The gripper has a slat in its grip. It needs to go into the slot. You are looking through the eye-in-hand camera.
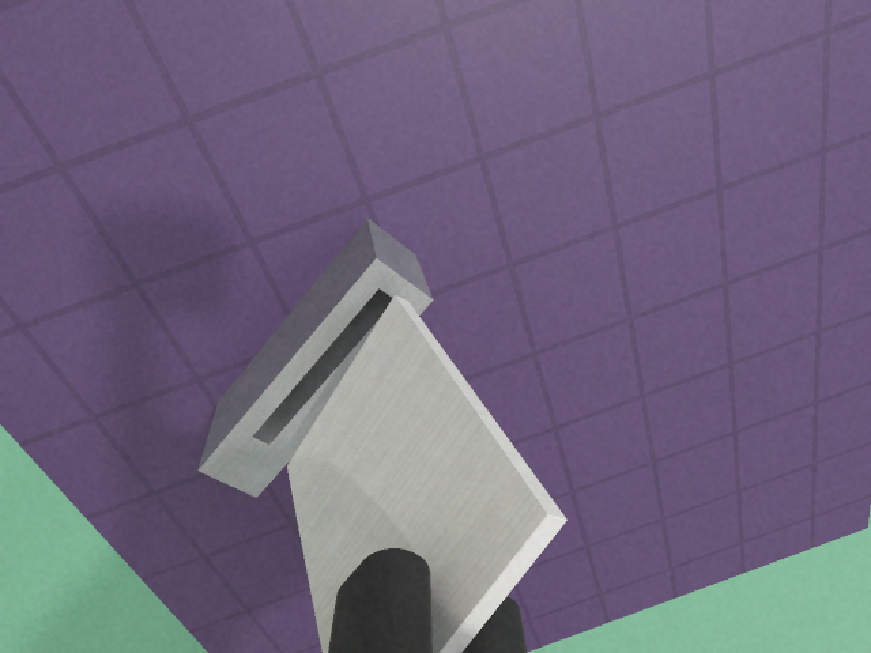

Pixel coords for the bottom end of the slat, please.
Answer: (345, 386)

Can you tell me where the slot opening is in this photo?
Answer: (321, 371)

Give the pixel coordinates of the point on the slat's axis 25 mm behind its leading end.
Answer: (365, 437)

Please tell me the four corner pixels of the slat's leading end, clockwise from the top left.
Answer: (394, 294), (408, 300), (300, 469), (286, 465)

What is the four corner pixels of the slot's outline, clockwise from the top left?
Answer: (379, 288), (395, 300), (269, 445), (252, 436)

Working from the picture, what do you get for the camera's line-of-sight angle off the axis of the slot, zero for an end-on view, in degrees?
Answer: 31

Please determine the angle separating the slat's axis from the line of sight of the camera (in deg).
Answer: 35

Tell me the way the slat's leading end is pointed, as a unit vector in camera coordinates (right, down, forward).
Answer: [-0.34, -0.45, 0.83]

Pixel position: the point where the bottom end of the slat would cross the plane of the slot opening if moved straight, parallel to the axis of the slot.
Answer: (344, 368)

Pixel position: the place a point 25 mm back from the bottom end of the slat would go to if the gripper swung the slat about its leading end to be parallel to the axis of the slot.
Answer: (347, 439)

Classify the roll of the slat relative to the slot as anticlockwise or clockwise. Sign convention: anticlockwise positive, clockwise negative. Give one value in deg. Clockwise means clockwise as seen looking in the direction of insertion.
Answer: 7

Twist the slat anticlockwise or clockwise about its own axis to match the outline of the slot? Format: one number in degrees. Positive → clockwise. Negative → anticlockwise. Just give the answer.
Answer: 7

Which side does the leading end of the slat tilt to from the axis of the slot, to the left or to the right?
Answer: left

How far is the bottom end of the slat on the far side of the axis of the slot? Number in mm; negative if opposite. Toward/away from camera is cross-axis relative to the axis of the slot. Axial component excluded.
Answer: -0.7
